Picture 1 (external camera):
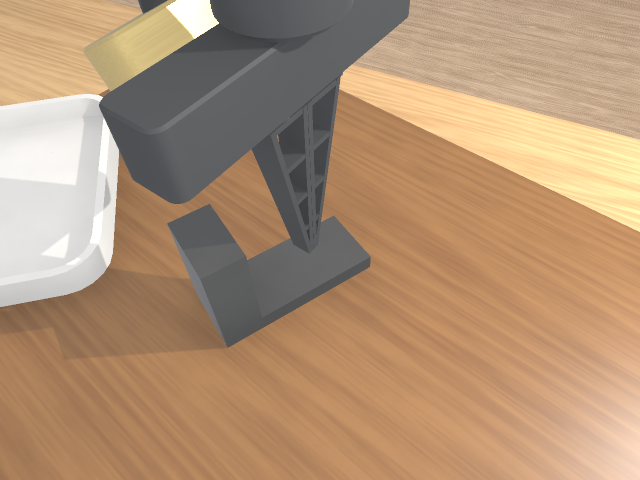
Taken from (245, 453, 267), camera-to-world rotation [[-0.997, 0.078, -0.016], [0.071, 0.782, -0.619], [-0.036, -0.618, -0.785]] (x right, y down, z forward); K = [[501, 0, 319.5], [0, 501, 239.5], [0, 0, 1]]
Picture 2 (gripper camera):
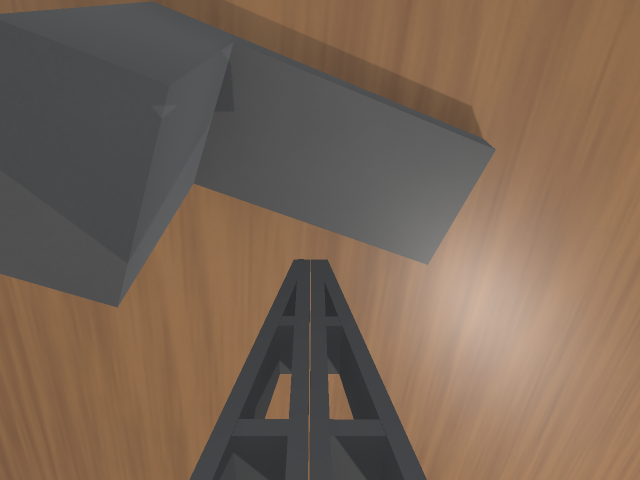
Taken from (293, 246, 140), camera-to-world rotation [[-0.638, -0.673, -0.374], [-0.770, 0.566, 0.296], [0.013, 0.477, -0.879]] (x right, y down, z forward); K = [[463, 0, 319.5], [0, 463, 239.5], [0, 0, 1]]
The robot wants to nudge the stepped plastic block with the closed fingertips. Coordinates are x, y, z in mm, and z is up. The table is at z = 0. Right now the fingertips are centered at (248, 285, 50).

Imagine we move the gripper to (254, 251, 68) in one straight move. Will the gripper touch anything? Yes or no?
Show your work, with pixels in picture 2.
Path of the gripper's tip: (310, 279) to (436, 209)
Height above the table: 50 mm to 68 mm
Nothing is in the way.
Answer: No

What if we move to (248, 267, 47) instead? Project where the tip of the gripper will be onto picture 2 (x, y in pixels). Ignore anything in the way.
(369, 232)

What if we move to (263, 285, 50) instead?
(268, 238)

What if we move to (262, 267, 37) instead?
(329, 172)

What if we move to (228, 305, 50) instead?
(299, 372)
